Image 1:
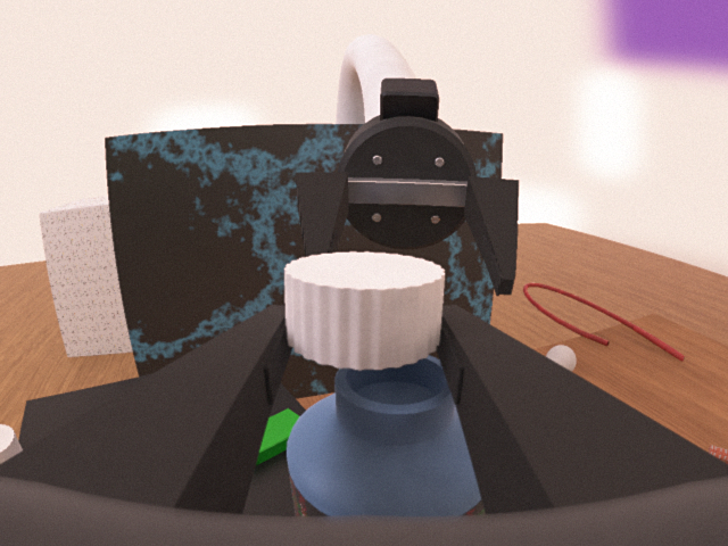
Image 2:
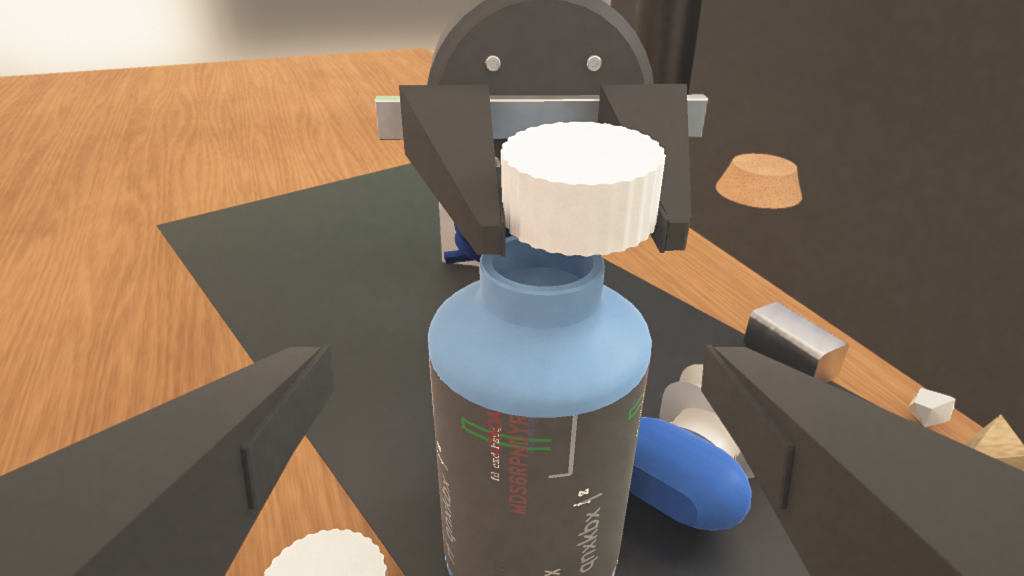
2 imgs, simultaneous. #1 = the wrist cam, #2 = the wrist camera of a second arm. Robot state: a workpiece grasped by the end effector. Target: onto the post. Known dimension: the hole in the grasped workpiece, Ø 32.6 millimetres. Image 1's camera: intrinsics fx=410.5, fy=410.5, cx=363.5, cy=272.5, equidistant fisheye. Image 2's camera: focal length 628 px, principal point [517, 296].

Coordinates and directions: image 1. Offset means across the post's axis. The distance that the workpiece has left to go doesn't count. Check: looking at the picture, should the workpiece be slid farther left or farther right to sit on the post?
Farther right

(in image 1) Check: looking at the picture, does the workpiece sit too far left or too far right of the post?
Too far left

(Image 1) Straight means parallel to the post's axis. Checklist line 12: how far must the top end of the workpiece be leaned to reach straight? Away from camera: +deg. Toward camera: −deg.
-2.7°

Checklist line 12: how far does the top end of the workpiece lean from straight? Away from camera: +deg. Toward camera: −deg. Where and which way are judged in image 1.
2.7°
